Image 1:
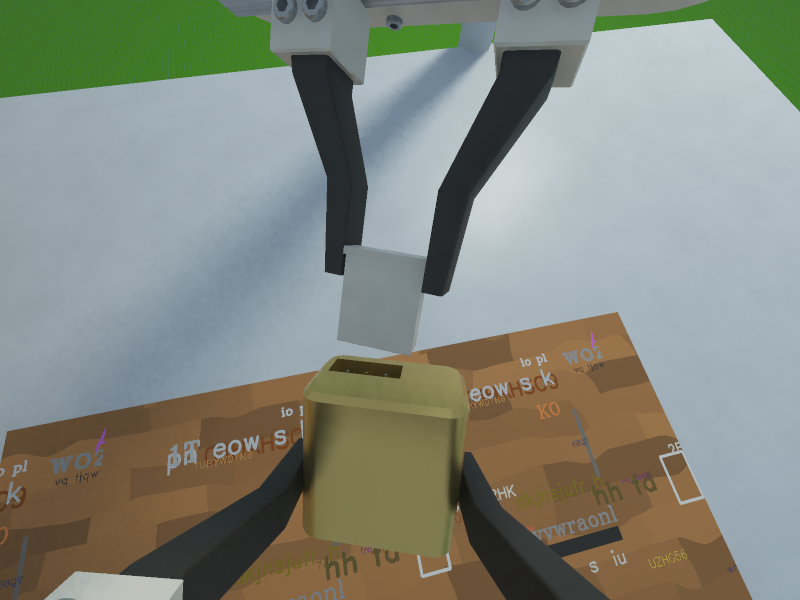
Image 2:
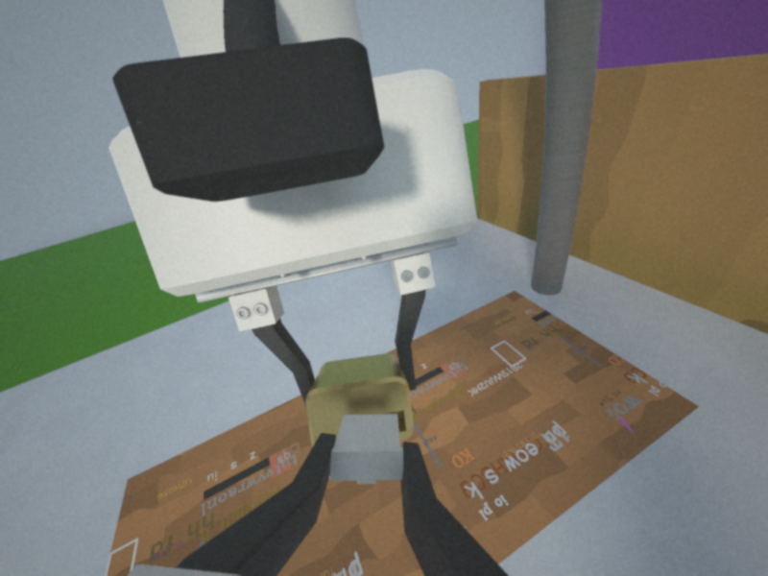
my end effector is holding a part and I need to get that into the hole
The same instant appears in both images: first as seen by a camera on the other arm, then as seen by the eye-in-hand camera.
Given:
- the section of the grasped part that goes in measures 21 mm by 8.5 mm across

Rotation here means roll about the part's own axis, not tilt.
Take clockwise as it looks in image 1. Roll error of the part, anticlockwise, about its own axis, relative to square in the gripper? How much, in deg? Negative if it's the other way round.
7.0
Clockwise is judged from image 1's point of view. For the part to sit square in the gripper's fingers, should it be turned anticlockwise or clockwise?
Clockwise
